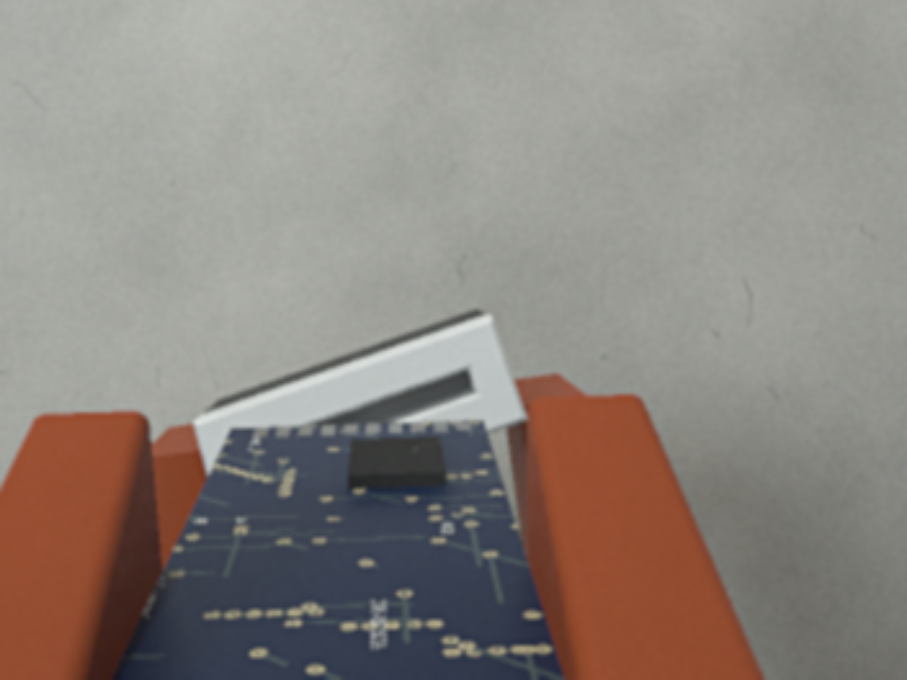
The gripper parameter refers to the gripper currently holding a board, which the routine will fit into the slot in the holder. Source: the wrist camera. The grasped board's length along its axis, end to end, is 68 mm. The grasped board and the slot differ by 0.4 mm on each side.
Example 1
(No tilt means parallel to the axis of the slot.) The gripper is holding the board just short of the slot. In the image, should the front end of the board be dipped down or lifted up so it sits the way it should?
down
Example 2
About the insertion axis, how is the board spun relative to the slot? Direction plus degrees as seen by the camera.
CW 17°
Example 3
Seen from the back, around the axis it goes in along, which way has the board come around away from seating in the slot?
Clockwise
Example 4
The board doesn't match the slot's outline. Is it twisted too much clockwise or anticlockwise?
clockwise
